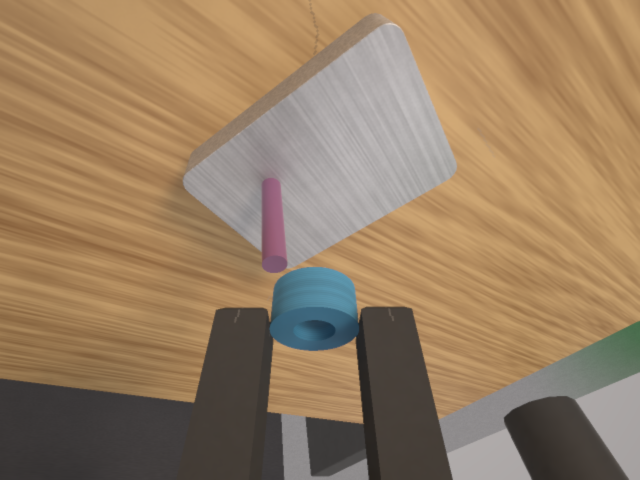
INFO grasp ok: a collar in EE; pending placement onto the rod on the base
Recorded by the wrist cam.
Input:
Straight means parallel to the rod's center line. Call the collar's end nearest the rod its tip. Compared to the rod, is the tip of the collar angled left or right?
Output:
Right.

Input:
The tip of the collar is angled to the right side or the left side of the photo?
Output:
It is angled to the right side.

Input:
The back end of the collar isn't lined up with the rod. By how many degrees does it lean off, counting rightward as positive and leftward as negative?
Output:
-7°

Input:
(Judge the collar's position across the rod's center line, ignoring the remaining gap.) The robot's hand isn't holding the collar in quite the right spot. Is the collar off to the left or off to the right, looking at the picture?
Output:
It's off to the right.

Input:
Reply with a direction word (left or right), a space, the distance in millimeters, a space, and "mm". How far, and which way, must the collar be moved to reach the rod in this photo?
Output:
left 9.1 mm

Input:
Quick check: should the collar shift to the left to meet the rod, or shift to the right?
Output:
It should shift to the left.

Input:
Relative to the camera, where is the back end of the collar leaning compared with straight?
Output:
Away from the camera

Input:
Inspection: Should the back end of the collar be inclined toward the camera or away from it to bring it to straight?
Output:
The back end should be inclined 4° toward the camera.

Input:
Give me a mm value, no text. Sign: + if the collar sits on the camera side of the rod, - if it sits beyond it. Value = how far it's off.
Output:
1.5
